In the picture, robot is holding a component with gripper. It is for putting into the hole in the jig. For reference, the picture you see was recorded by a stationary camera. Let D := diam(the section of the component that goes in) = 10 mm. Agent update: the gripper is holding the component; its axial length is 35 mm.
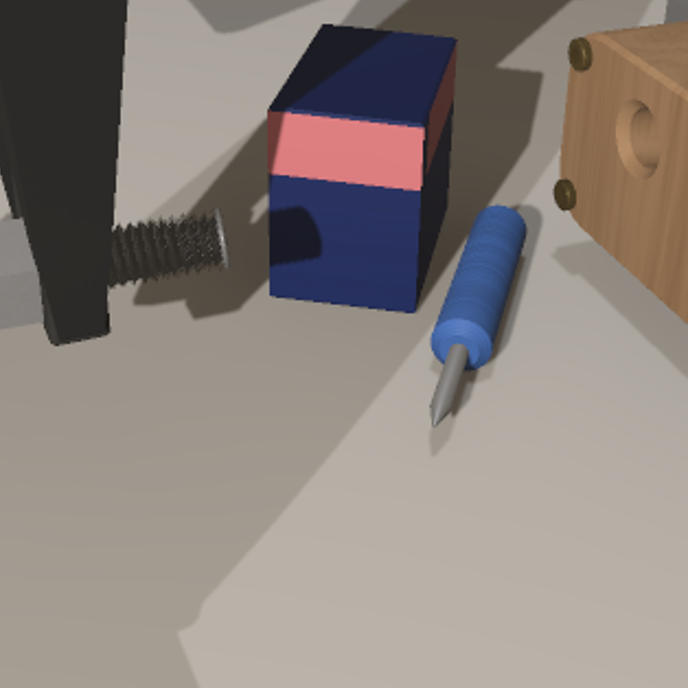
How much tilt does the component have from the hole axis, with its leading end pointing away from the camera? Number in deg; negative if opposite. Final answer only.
-16

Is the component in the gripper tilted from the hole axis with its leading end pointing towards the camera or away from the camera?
Towards

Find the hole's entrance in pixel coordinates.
[637, 139]

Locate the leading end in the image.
[225, 238]

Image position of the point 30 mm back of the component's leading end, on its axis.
[23, 271]

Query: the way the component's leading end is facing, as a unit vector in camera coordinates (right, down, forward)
[0.97, -0.17, 0.18]

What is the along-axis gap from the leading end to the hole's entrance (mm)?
75.9 mm

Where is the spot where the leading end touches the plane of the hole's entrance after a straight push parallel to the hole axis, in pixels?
[639, 164]

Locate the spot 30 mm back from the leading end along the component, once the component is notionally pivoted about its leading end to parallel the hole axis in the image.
[22, 274]
